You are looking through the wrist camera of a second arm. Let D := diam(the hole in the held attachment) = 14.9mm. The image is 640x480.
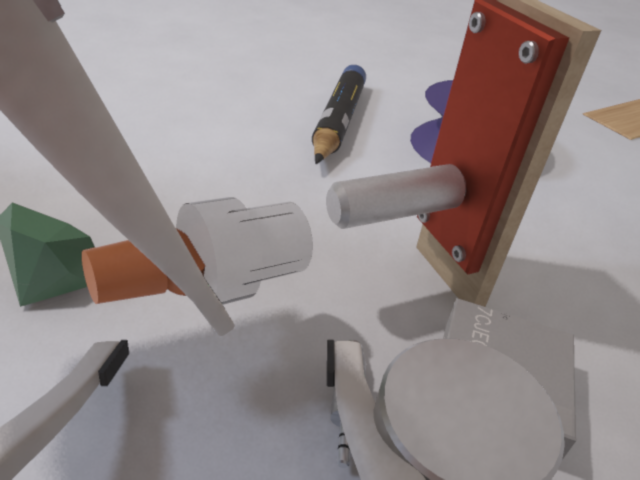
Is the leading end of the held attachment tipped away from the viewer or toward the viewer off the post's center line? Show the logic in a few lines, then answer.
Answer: If it were straight, the held attachment would be seen about 71° from end-on
It's seen about 61° from end-on
Its back end leans 71 - 61 = 10° toward the viewer, so its leading end points away from the viewer
Final answer: away

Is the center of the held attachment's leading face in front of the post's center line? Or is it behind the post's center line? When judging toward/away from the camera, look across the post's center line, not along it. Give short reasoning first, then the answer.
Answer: Leading end at (293, 236), post at (333, 206)
Gap along the axis ≈ 12.9 mm
Pushed straight on, it lands at (332, 229)
Its miss has a component of 4.7 px away from the viewer
Scale that way ≈ 1.28 px/mm
Offset = 4.7 / 1.28 = 3.7 mm
Final answer: behind

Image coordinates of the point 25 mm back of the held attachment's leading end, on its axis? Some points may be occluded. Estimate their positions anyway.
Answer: (217, 251)

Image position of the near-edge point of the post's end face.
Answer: (340, 204)

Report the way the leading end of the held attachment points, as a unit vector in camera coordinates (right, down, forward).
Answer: [0.83, -0.17, 0.53]

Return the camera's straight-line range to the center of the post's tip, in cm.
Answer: 16.7 cm

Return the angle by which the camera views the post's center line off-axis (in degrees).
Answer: 66

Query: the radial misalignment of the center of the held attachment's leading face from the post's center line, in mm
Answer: 7.8
